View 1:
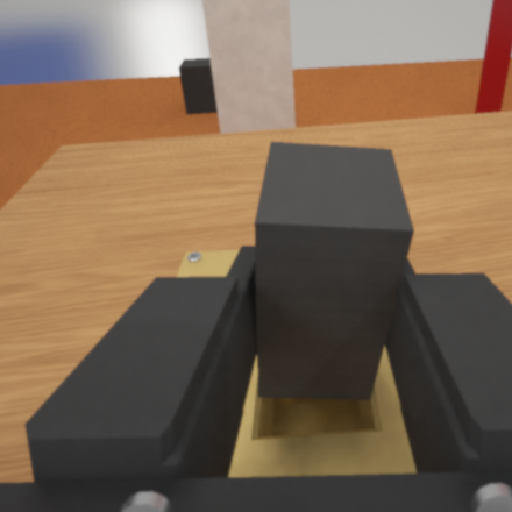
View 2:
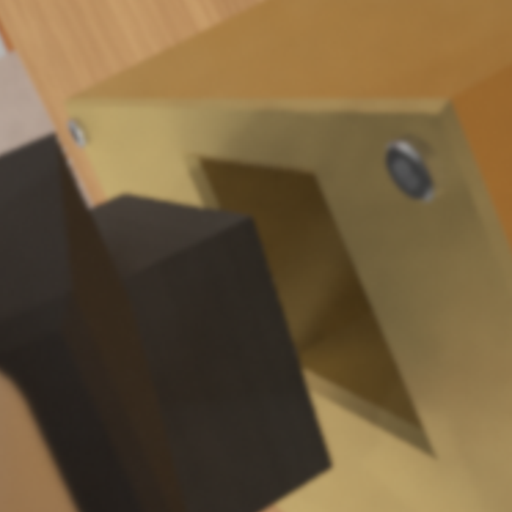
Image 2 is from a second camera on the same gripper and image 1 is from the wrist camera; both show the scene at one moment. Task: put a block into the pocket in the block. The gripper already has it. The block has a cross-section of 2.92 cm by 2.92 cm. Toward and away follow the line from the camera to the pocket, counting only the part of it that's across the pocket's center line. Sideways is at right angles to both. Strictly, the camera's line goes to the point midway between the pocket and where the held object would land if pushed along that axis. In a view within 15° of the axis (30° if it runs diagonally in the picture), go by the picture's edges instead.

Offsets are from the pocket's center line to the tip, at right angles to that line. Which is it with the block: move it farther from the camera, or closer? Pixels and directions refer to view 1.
Move it closer to the camera, 3 mm.
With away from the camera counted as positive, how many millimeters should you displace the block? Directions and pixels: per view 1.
-3 mm
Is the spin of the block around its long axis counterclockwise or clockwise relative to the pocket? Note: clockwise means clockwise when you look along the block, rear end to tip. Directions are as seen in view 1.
clockwise
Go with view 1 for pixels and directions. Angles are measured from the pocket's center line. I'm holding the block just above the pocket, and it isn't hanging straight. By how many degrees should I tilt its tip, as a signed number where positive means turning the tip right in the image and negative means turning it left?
5°
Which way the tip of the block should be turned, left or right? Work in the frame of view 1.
It should be turned to the right.
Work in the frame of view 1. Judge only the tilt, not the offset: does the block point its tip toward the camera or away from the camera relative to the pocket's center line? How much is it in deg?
away, 6 degrees
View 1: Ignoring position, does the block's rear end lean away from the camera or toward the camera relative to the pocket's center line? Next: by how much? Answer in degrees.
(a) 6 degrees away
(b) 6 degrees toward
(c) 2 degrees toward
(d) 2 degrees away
b
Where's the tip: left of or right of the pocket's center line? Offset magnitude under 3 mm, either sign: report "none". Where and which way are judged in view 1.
none
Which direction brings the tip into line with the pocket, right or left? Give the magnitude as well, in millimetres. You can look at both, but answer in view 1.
0 mm
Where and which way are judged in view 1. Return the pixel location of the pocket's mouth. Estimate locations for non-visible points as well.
x=315, y=376
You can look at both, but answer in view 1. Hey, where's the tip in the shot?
x=315, y=348
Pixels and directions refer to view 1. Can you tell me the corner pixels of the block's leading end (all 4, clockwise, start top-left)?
x=269, y=305, x=361, y=308, x=370, y=401, x=258, y=398
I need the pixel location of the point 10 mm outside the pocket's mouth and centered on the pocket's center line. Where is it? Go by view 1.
x=314, y=353
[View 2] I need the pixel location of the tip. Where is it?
x=221, y=315
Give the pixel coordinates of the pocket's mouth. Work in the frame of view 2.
x=292, y=287
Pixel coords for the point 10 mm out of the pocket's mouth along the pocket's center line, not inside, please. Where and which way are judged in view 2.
x=221, y=328
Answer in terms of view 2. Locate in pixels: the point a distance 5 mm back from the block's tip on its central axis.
x=186, y=333
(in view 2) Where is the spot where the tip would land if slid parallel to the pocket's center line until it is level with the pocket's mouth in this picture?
x=280, y=280
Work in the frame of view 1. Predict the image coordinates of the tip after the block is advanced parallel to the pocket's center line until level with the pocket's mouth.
x=315, y=368
